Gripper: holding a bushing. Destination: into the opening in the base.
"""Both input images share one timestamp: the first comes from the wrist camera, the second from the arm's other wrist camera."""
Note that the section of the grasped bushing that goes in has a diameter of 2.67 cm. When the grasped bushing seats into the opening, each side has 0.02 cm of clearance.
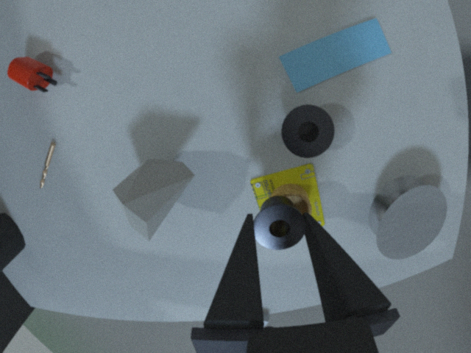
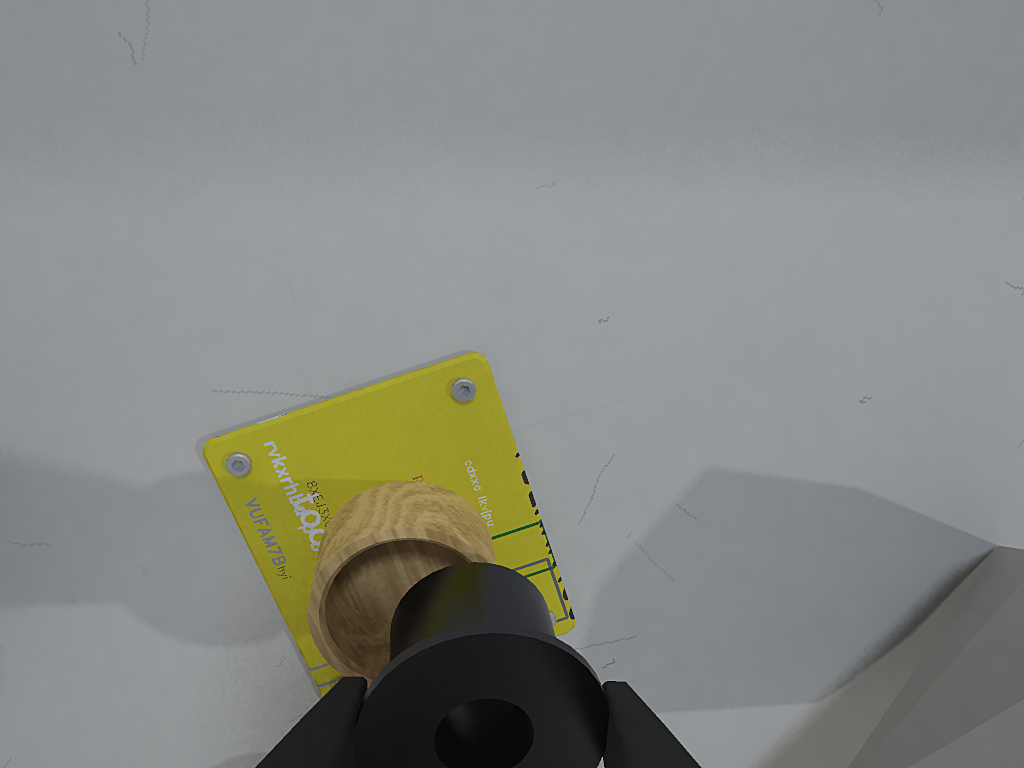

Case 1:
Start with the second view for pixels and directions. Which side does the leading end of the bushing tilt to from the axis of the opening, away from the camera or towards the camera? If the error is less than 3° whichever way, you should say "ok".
ok

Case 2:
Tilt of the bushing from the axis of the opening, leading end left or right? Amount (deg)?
0°

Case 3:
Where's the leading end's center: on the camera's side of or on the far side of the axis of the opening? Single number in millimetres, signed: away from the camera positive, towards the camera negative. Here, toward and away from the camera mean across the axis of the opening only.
2.3

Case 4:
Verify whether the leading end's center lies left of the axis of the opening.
No

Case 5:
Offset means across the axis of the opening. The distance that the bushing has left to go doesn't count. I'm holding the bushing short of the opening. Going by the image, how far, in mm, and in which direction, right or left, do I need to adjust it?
10.5 mm, left
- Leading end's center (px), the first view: (277,211)
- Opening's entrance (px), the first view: (291,211)
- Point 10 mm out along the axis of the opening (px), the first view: (292,219)
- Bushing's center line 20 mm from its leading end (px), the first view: (279,225)
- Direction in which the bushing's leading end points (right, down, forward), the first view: [0.11, -0.36, 0.93]
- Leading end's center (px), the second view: (471,630)
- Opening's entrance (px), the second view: (406,613)
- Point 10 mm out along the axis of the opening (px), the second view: (406,651)
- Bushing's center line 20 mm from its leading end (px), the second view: (481,718)
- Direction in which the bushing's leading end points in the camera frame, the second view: [-0.12, -0.37, 0.92]
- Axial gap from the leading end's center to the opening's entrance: 2.9 mm
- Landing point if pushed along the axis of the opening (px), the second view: (470,620)
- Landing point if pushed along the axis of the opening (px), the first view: (277,209)

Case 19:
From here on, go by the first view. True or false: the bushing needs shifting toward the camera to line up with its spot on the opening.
False

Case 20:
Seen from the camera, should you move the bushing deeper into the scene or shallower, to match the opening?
Deeper
